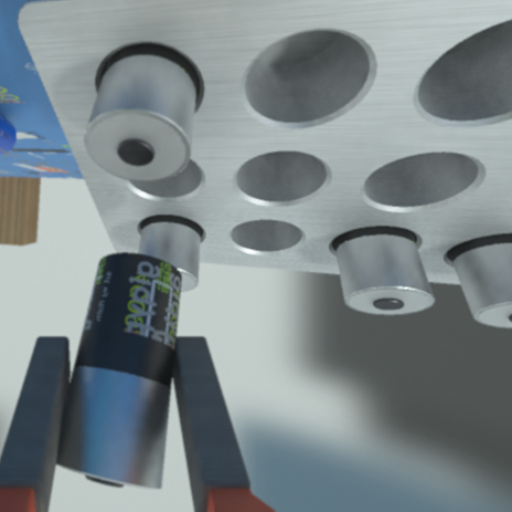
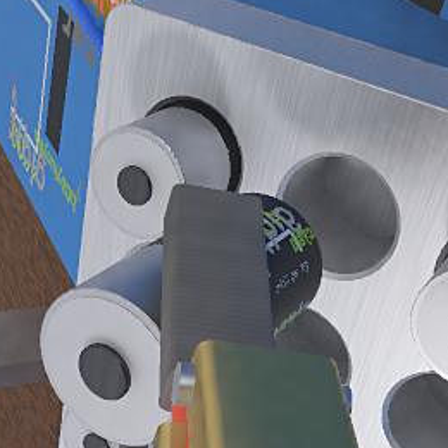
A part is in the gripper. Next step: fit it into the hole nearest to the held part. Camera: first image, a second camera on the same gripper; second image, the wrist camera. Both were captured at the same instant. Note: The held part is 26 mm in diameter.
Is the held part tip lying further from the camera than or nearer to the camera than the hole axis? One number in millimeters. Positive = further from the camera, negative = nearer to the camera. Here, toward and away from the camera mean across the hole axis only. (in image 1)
2
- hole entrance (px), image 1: [162, 178]
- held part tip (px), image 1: [140, 270]
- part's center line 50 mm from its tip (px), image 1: [105, 475]
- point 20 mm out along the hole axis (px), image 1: [155, 226]
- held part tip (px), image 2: [260, 257]
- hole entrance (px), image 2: [335, 218]
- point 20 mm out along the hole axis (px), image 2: [297, 248]
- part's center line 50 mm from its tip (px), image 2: [106, 370]
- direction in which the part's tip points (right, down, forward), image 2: [0.52, -0.38, 0.76]
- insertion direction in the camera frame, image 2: [0.52, -0.40, 0.76]
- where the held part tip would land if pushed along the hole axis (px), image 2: [331, 202]
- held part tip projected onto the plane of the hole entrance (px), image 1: [154, 180]
